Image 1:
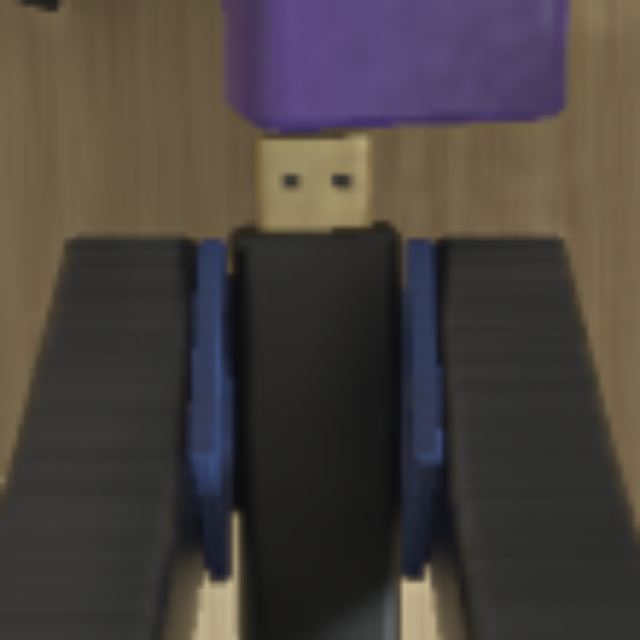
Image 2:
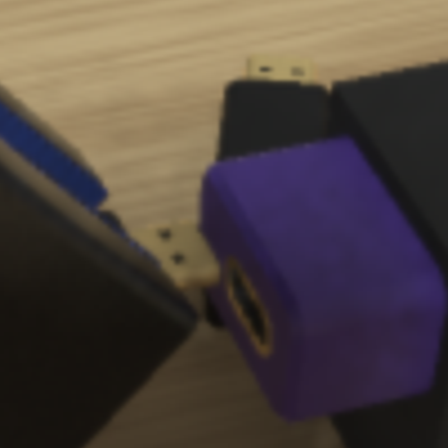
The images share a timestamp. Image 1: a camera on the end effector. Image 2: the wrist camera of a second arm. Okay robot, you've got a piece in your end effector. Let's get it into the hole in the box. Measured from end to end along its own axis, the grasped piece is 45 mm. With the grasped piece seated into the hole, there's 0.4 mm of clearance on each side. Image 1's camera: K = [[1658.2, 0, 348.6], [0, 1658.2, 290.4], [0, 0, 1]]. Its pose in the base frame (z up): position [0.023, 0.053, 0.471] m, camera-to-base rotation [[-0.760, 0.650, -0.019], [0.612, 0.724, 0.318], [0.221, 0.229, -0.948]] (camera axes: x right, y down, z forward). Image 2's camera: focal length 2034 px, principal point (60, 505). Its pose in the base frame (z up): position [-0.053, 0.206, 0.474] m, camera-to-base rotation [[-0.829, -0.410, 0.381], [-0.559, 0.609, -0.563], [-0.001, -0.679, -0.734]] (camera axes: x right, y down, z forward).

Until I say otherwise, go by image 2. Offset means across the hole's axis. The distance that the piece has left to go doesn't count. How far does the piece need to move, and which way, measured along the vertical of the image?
6 mm toward the bottom

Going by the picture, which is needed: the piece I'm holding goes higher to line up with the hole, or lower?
lower

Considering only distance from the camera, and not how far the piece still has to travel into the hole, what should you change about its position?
Move it closer to the camera

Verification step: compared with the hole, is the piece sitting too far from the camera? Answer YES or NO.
YES

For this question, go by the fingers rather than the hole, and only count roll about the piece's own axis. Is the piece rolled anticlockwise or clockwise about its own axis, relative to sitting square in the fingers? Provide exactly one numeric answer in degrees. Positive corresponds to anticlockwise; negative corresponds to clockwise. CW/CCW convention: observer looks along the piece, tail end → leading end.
-9.2

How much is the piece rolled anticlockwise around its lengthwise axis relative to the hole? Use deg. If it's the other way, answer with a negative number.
2.9
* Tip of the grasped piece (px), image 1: (313, 133)
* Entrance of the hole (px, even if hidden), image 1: (416, 113)
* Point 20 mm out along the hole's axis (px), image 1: (415, 377)
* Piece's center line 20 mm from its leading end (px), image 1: (316, 400)
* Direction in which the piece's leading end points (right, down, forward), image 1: [-0.01, -0.97, -0.23]
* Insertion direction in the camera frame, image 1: [-0.01, -0.97, -0.24]
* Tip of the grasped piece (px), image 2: (206, 250)
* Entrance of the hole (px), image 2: (248, 305)
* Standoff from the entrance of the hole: 1 mm
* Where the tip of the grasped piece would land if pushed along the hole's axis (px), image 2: (217, 248)
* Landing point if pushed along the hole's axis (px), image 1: (313, 118)

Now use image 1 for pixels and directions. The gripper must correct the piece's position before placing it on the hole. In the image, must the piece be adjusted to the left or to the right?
To the right

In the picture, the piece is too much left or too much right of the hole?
Too much left
